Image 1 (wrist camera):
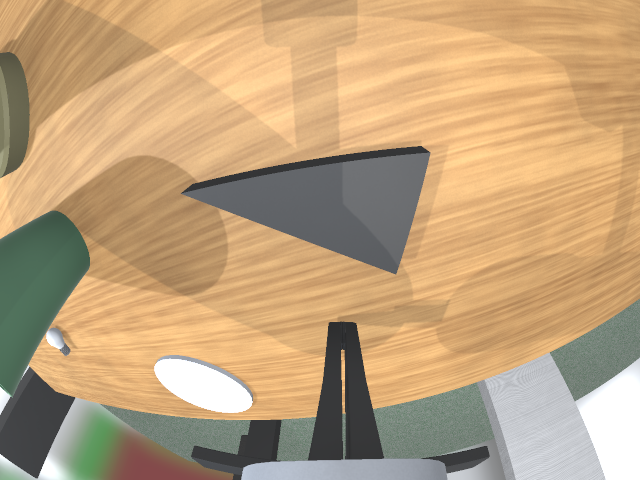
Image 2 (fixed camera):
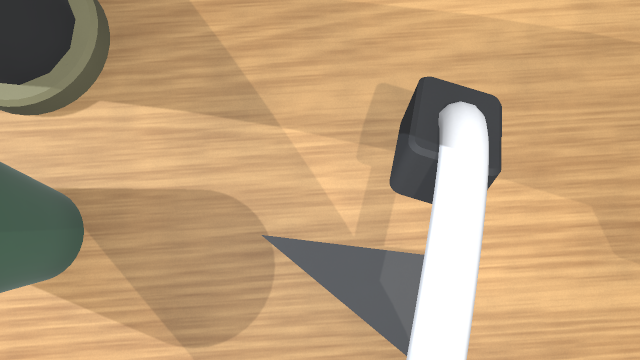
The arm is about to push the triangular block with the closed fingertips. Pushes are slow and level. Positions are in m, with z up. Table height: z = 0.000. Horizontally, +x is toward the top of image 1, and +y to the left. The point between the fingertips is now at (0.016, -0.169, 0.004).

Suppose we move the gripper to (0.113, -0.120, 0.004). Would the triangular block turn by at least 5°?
Yes.

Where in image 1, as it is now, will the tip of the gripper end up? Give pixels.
(231, 151)

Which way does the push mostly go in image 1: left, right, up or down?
up

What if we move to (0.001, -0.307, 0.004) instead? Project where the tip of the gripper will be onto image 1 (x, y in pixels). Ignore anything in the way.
(528, 328)

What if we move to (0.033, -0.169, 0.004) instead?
(343, 303)

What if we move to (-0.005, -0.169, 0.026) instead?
(340, 376)

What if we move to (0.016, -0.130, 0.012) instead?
(272, 332)
